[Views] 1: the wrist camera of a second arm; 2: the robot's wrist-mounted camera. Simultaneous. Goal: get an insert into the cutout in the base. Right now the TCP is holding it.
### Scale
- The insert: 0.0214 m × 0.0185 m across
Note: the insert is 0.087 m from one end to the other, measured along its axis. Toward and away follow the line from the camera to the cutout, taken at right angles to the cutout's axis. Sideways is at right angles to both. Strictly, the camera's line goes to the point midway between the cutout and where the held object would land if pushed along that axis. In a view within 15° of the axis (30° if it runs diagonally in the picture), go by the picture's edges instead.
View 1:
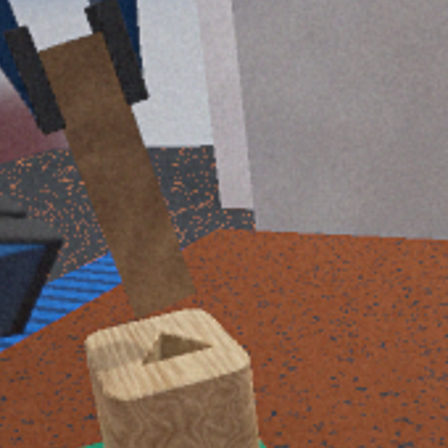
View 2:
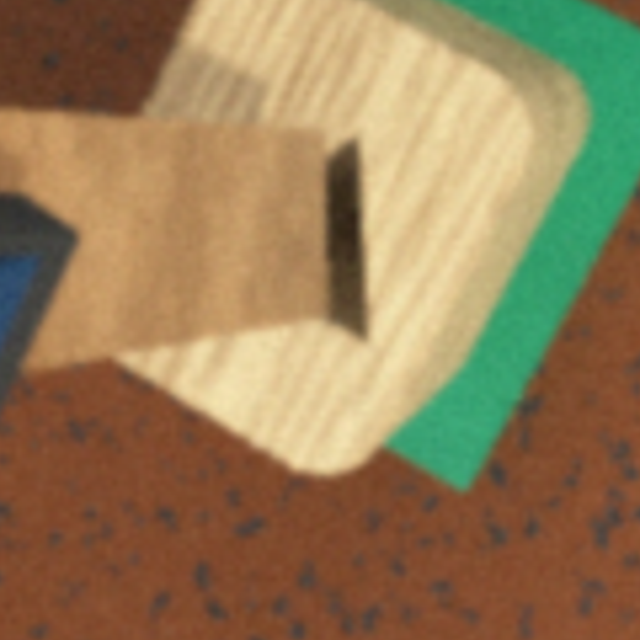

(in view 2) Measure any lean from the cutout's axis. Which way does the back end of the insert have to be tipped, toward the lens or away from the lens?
Toward the lens
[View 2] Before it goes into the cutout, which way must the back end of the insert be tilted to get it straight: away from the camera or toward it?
The back end must be tilted 7° toward the camera.
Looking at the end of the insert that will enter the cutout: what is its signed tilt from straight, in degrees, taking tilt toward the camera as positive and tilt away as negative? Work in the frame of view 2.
7°
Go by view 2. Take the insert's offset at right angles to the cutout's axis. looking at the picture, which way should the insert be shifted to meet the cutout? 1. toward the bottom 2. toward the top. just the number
1
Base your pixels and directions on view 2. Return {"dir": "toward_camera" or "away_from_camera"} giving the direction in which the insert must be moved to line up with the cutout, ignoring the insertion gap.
{"dir": "away_from_camera"}
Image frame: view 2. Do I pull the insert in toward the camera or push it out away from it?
Push it out away from the camera, 3.5 mm.
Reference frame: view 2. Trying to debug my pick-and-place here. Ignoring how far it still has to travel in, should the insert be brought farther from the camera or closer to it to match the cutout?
Farther
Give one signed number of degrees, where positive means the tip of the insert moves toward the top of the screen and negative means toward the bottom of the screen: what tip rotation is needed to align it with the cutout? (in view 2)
8
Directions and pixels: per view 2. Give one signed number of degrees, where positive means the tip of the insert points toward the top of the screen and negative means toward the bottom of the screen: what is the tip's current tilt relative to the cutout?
-8
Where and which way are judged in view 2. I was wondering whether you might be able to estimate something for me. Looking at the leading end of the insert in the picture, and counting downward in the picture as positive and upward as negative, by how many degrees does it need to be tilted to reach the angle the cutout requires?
-8°
